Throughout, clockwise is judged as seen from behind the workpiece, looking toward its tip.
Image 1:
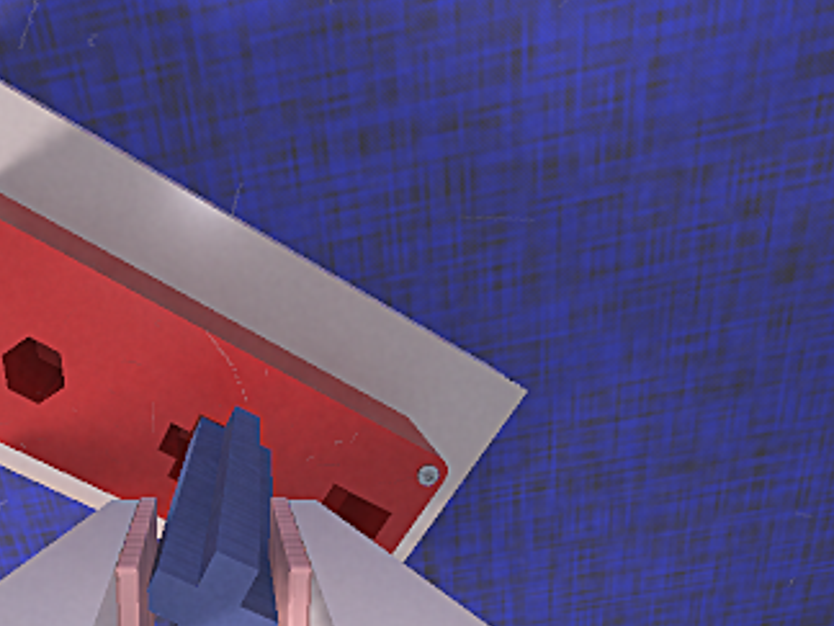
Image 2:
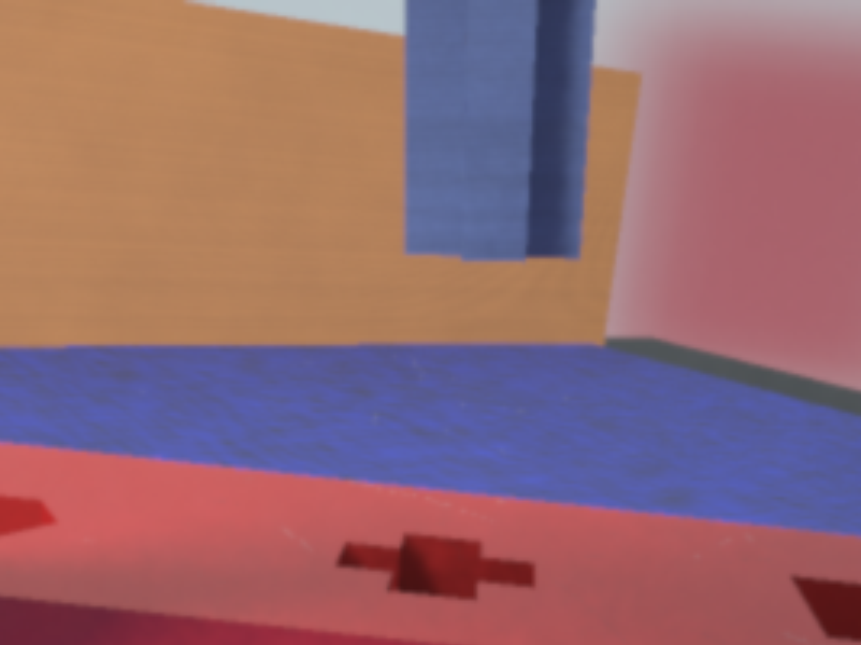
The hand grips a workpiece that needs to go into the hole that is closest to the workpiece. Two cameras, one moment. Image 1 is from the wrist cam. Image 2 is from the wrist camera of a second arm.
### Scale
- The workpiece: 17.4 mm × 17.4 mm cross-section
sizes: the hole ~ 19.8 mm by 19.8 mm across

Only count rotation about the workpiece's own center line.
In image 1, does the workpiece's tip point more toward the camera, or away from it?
Away

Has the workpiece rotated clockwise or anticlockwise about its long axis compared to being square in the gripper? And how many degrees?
25° clockwise

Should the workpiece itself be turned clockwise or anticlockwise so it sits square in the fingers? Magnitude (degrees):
25° anticlockwise
